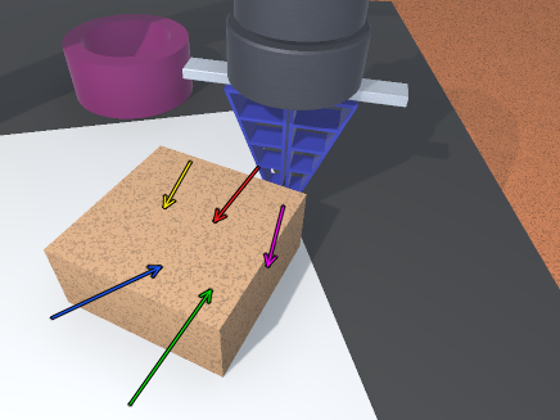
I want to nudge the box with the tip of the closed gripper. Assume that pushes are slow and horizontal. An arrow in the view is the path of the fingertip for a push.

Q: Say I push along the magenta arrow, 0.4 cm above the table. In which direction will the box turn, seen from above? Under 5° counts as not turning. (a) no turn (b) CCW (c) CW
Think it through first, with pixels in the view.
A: The push goes from [283, 206] to [267, 265].
In the view, it goes mostly down.
The center of mass is at [188, 247]. Projected to the push's height, it's at [190, 268].
The push's line passes right of the center of mass.
Pushing down, right of the center of mass, turns it clockwise.
Answer: c
